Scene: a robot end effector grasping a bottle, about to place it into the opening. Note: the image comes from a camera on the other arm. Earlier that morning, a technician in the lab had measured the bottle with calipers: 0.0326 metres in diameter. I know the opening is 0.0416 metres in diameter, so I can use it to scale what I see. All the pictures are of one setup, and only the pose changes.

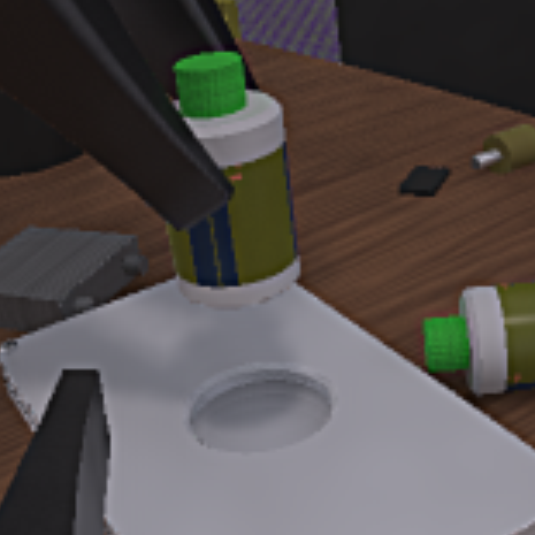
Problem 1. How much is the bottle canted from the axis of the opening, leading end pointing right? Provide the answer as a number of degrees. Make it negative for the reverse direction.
-0.2
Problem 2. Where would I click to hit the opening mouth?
(259, 404)
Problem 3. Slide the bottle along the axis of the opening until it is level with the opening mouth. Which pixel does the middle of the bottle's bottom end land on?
(260, 411)
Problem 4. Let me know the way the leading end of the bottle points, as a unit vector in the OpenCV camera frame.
[0.09, 0.83, 0.55]

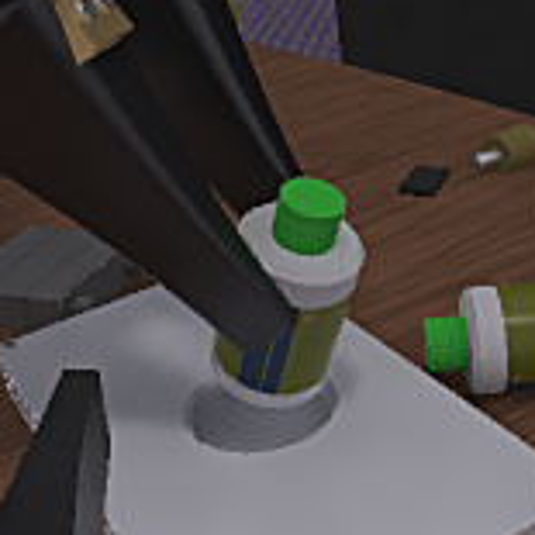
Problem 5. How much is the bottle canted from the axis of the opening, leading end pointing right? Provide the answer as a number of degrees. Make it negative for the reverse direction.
-16.4
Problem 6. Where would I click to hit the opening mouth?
(259, 404)
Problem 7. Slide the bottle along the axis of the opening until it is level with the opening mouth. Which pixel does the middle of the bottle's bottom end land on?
(271, 405)
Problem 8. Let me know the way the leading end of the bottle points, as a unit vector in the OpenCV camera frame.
[-0.23, 0.68, 0.70]

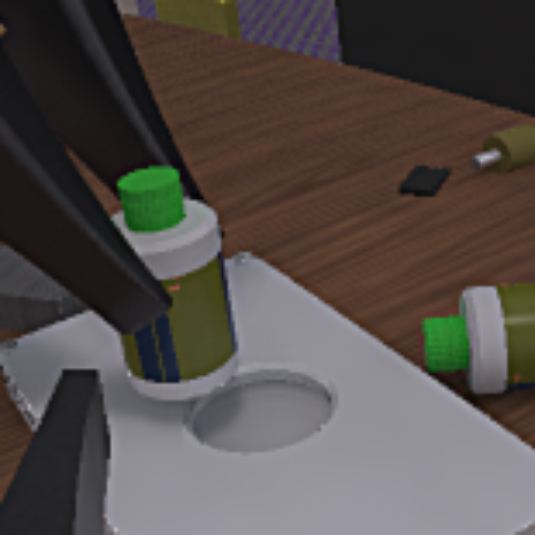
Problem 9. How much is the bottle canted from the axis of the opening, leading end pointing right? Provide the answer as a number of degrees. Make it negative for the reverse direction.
0.0
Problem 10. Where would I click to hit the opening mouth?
(259, 404)
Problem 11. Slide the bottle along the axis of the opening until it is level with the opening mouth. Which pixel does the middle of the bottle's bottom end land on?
(191, 402)
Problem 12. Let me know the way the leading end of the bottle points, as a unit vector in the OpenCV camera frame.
[0.09, 0.82, 0.56]

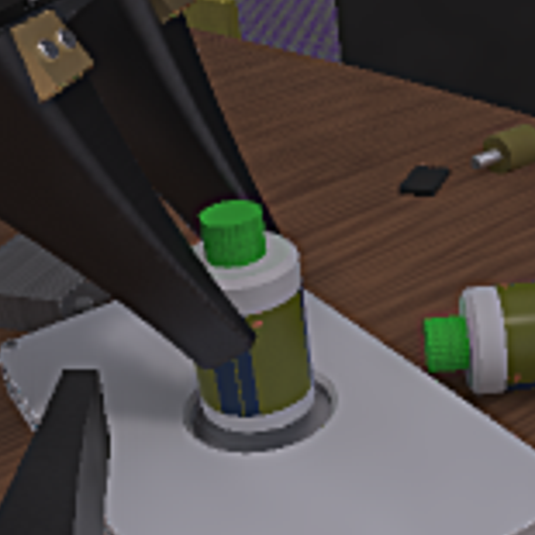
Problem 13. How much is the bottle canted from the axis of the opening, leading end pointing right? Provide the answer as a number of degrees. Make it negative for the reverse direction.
0.0
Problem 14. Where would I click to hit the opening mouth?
(259, 404)
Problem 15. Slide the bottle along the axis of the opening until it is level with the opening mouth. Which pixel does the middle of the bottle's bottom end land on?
(259, 404)
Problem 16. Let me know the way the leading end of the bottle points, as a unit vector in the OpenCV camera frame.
[0.09, 0.82, 0.56]

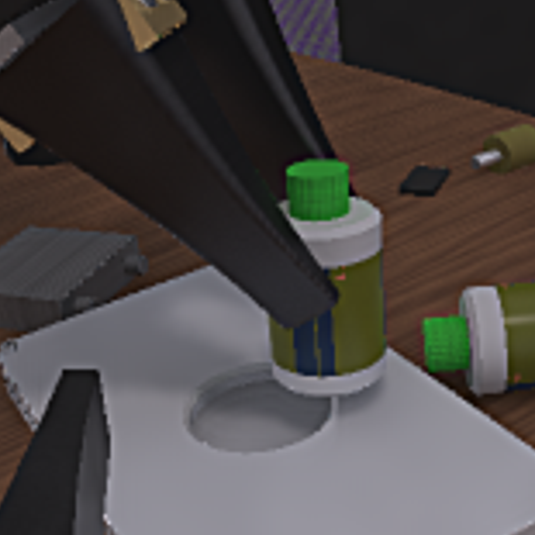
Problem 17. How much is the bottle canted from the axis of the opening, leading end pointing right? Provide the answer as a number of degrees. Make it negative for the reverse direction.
-2.5
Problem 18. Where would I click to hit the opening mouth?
(259, 404)
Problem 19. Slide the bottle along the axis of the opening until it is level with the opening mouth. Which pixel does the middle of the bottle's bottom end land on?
(332, 392)
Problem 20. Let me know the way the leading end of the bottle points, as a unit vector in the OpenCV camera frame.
[0.06, 0.87, 0.48]

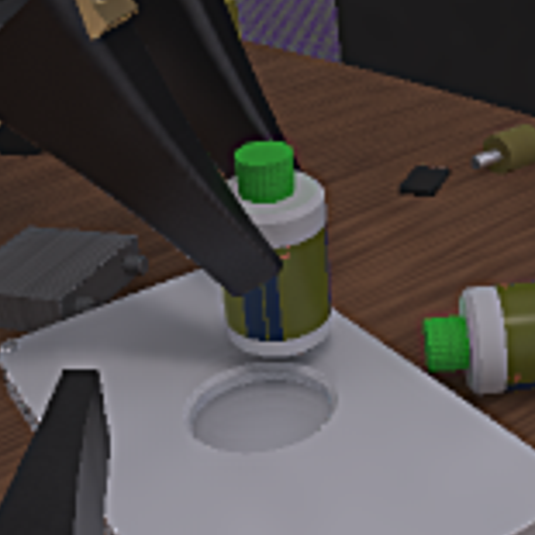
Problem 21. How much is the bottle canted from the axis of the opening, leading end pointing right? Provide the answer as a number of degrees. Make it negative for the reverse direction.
-1.8
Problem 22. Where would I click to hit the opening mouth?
(259, 404)
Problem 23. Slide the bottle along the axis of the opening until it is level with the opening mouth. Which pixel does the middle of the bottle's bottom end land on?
(282, 347)
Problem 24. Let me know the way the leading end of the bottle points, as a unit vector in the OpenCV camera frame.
[0.05, 0.78, 0.62]

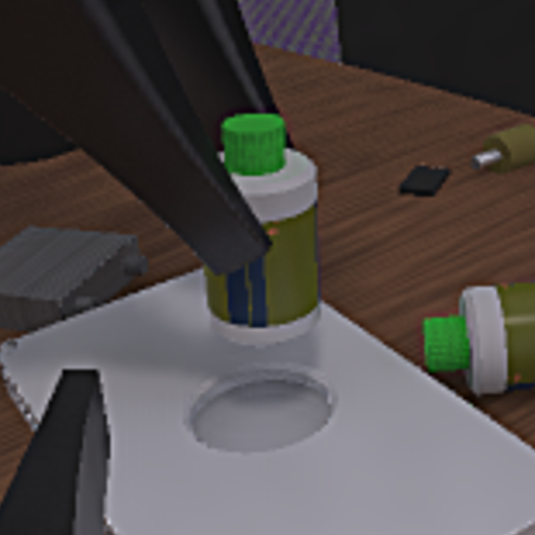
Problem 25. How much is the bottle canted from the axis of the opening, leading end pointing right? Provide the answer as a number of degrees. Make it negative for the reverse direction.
-3.9
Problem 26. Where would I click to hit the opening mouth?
(259, 404)
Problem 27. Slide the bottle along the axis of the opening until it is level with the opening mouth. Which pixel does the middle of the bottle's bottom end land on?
(272, 374)
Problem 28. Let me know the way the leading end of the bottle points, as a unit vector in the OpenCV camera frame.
[0.02, 0.83, 0.56]

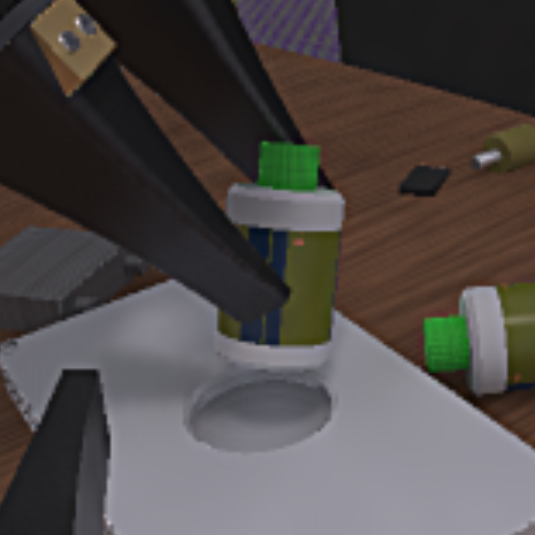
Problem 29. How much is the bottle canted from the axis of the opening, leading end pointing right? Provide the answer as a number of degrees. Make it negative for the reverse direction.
-12.9
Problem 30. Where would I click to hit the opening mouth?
(259, 404)
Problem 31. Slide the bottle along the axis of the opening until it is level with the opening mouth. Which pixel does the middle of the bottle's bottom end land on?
(277, 394)
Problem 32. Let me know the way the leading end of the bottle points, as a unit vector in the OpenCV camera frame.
[-0.10, 0.96, 0.27]
